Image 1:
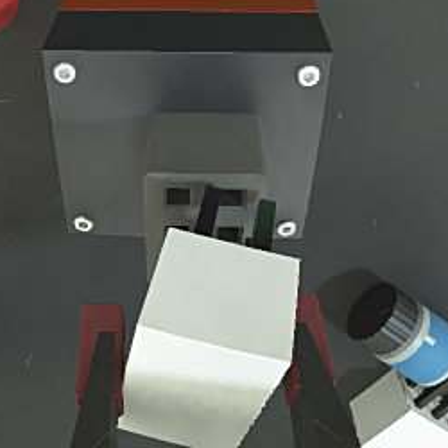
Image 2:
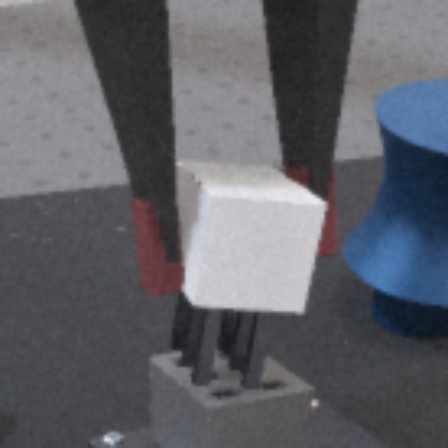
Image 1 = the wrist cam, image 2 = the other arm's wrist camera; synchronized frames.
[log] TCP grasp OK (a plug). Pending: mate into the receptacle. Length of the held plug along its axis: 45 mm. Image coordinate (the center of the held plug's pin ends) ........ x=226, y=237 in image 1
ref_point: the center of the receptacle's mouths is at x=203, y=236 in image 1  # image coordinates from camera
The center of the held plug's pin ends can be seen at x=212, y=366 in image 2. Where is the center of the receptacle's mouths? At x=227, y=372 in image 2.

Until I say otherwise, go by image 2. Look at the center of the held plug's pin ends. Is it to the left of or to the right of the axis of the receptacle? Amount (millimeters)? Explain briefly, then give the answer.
Tip at x=212, y=366, receptacle at x=227, y=372
Gap along the axis ≈ 3.4 mm
Pushed straight in, it lands at x=212, y=379
Its miss has a component of 14.5 px to the left
Scale that way ≈ 4.1 px/mm
Offset = 14.5 / 4.1 = 3.5 mm
Final answer: Left, 3.5 mm

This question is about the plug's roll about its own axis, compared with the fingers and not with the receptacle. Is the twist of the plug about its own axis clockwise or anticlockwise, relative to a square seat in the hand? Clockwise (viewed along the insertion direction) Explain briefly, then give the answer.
Across its tip, its midline runs from x=181, y=364 to x=243, y=368
Square in the fingers, that would run from x=183, y=366 to x=241, y=366
So it's rolled about 11° clockwise
Final answer: Clockwise

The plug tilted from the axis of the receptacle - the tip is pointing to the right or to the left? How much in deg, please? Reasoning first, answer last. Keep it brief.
Tip at x=212, y=366
30 mm back along its center line: x=235, y=244
If it were straight, that would be at x=212, y=243
The difference has a component of 22.4 px to the right
At about 4.39 px/mm, that's 22.4 / 4.39 = 5.1 mm
Its back end leans asin(5.1 / 30) = 10° that way, so its tip points to the left
Final answer: Left, 10°

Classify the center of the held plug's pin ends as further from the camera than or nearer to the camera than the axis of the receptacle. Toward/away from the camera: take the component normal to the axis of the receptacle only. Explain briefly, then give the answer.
Image 2: tip at x=212, y=366, receptacle at x=227, y=372
Image 1: tip at x=226, y=237, receptacle at x=203, y=236
Let g be the gap along the axis, d the offset away from image 2's camera, and s the offset to the right in image 2
s ≈ -3.5 mm
In image 2 it looks 1.4 mm out along the axis: 0.94 g + 0.35 d = 1.4
In image 1 it looks 5.4 mm across the axis (right is positive): -0.43 d - 0.9 s = 5.4
Solving: g = 3.4 mm, d = -5.2 mm
Final answer: Nearer

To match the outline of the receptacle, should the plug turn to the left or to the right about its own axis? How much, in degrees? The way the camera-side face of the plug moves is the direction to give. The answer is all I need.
Right, 10°
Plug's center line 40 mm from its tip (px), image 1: x=195, y=381
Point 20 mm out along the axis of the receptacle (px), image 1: x=202, y=303
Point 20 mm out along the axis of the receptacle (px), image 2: x=227, y=293
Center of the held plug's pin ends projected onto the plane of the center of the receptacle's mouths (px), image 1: x=226, y=227
